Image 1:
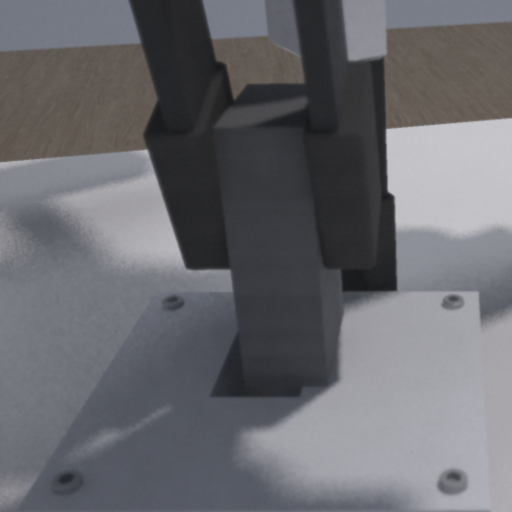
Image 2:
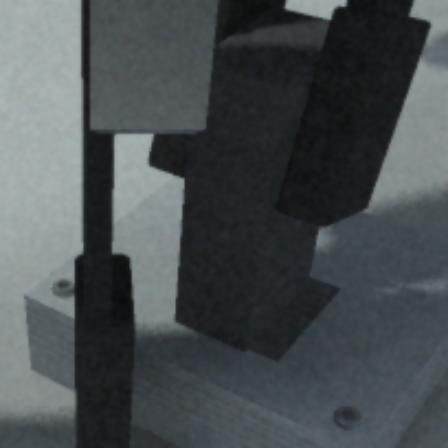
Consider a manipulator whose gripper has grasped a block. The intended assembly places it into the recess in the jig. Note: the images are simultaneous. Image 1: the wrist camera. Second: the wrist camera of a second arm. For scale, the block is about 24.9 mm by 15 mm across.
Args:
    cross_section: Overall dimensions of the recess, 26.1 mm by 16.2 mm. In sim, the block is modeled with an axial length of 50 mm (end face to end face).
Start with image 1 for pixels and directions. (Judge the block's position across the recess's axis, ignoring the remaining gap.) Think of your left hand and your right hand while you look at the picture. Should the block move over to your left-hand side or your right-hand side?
It should move over to the left-hand side.
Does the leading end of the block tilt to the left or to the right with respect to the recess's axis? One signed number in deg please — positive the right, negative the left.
0
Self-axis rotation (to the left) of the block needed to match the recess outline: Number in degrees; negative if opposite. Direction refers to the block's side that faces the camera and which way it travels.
0
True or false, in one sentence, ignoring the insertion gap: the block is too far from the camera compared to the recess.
True, it is too far from the camera.
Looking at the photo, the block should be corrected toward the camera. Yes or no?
Yes
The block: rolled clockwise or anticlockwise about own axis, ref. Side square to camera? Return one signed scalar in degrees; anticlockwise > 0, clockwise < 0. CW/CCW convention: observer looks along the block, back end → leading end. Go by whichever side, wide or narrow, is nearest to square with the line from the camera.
-12
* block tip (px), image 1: (297, 348)
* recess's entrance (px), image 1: (269, 355)
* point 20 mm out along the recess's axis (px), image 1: (258, 263)
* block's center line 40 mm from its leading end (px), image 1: (280, 156)
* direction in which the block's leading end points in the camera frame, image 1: [0.00, 0.91, 0.41]
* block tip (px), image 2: (242, 302)
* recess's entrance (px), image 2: (272, 307)
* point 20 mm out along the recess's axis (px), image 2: (287, 218)
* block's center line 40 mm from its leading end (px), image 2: (270, 104)
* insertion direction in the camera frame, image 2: [0.02, 0.70, 0.71]
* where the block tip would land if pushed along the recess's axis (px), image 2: (242, 303)
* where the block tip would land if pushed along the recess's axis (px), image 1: (297, 349)
